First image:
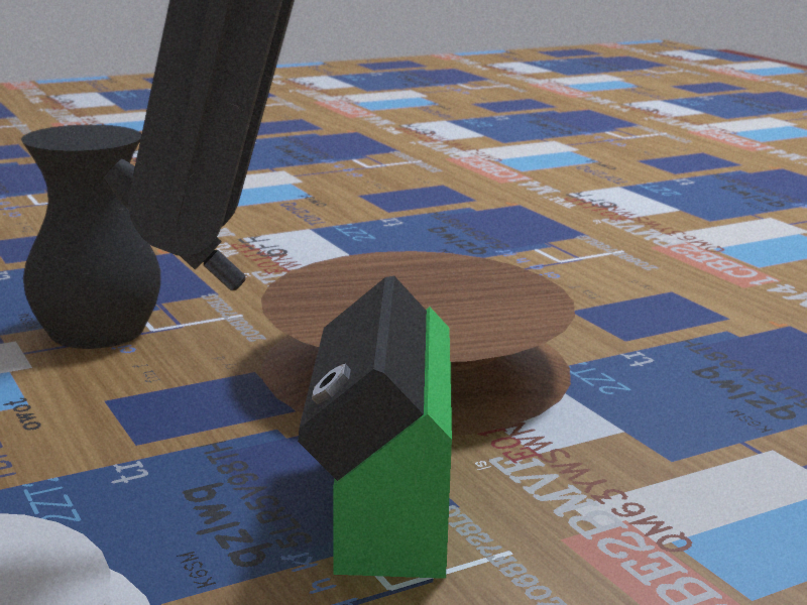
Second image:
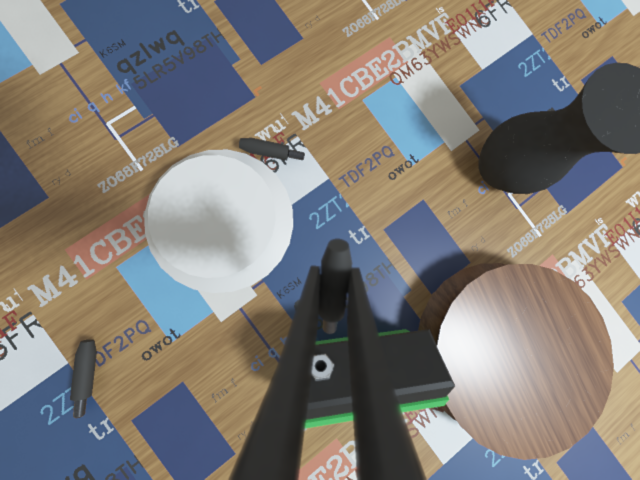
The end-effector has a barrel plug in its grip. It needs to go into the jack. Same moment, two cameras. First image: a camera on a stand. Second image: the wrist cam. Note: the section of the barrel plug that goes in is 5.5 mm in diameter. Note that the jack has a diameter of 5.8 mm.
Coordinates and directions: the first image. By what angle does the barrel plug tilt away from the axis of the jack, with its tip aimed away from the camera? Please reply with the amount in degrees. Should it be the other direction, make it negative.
-5
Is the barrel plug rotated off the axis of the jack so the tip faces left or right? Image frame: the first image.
Right
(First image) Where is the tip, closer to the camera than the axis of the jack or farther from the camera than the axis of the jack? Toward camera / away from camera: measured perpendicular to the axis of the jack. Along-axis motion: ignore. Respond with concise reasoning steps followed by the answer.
The first image: tip at (240, 285), jack at (327, 380)
The second image: tip at (329, 328), jack at (320, 365)
Let g be the gap along the axis, d the offset away from the first image's camera, and s the offset to the right in the first image
s ≈ 0.9 mm
In the first image it looks 32.7 mm out along the axis: 0.97 g + 0.25 d = 32.7
In the second image it looks 3.5 mm across the axis (right is positive): 0.88 d + 0.47 s = 3.5
Solving: g = 32.8 mm, d = 3.5 mm
=> Farther
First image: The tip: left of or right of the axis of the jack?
Right
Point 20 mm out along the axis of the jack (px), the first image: (274, 325)
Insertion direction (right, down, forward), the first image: [0.66, 0.71, 0.25]
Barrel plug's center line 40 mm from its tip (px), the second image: (337, 251)
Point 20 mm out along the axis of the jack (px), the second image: (320, 346)
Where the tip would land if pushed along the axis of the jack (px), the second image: (328, 364)
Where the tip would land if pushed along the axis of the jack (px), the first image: (327, 375)
